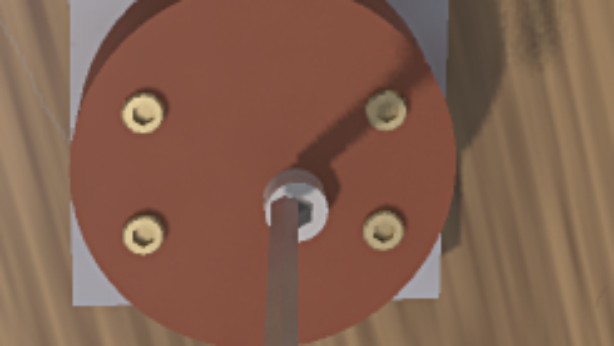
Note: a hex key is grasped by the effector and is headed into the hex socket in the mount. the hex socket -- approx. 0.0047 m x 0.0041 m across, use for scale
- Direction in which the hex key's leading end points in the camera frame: [-0.02, -0.14, 0.99]
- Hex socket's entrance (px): (296, 212)
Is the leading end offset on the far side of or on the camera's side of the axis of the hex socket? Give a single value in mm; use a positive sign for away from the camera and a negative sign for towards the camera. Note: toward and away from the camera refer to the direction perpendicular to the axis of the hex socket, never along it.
-2.6
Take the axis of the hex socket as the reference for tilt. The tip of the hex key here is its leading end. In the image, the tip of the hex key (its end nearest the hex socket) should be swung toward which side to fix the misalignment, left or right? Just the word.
left
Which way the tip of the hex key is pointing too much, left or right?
It points too much to the right.
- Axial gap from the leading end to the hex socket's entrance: 4.5 mm
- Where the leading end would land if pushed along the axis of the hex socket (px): (282, 195)
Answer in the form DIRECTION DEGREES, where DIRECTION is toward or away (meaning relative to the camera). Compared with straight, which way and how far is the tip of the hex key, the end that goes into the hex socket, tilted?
away 2.0
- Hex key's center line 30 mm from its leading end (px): (281, 315)
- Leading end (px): (284, 209)
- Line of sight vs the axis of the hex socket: 23.2°
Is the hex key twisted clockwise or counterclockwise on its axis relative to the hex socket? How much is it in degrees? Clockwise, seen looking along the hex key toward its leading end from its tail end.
0.0°
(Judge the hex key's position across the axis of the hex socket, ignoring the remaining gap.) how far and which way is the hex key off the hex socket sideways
1.4 mm left
